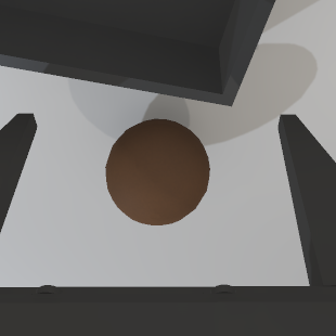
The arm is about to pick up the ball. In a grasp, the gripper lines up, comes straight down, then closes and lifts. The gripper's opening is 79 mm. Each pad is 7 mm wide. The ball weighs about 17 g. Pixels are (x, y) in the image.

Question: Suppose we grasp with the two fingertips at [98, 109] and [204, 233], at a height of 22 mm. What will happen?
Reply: It's held firmly, and lifts cleanly.
